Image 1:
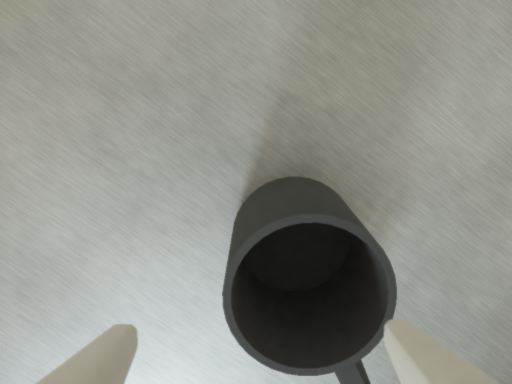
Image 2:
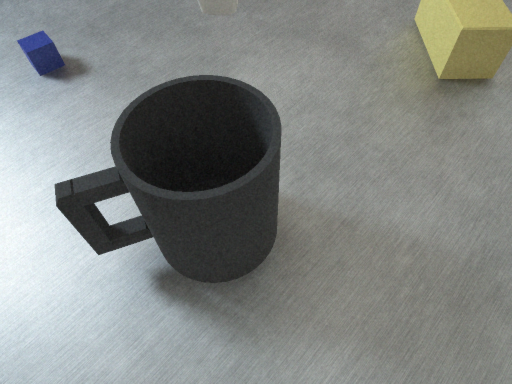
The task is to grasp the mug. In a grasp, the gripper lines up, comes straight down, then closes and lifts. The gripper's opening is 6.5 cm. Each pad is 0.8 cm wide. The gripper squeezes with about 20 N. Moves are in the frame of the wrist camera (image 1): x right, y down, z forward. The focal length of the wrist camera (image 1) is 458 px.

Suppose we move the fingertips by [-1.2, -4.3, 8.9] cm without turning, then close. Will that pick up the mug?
No.
